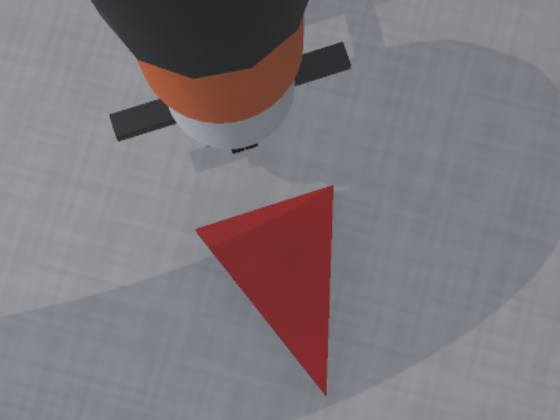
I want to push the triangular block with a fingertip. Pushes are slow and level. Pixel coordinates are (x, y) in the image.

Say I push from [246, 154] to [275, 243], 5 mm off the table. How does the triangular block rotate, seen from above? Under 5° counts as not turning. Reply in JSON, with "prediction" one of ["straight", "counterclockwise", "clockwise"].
{"prediction": "straight"}
